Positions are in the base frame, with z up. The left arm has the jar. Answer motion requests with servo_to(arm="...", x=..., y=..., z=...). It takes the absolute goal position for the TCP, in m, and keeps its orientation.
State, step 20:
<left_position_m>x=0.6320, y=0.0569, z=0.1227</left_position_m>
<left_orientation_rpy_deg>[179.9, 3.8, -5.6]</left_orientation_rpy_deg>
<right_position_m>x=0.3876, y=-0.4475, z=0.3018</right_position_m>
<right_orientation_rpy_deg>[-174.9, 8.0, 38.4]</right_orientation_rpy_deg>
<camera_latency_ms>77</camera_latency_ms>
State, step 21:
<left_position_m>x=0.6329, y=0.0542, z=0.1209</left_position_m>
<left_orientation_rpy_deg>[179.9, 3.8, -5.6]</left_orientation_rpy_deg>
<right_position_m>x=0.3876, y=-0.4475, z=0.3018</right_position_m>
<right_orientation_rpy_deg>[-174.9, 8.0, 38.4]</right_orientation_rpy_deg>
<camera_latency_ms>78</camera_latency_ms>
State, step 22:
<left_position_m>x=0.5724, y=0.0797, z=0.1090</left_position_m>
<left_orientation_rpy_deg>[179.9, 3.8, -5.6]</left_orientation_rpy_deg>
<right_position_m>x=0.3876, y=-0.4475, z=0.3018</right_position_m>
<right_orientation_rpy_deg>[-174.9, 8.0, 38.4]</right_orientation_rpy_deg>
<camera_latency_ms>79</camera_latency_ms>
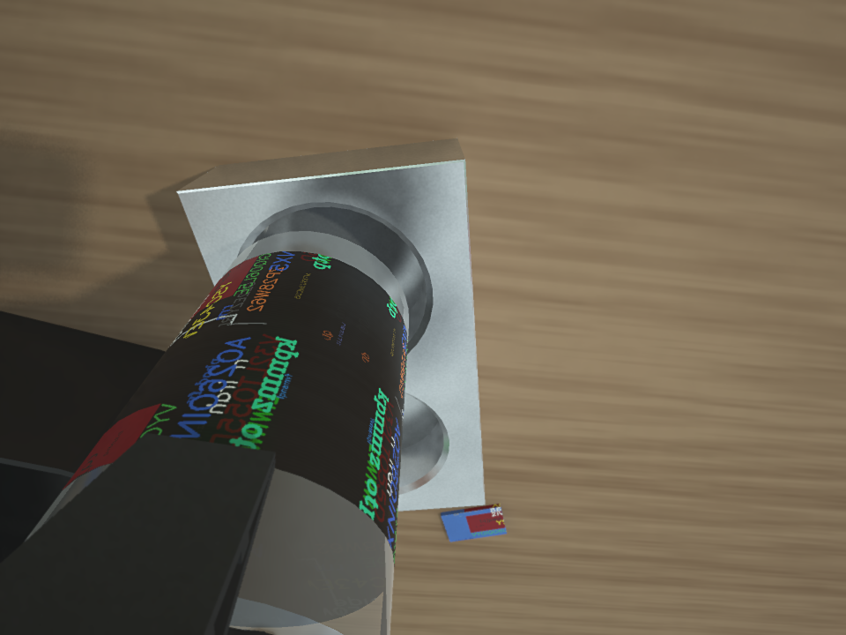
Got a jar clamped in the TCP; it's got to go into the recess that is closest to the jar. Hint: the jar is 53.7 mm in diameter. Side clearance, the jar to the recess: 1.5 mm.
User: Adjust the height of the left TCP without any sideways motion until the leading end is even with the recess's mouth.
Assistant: servo_to(arm="left", x=0.5724, y=0.0797, z=0.1021)
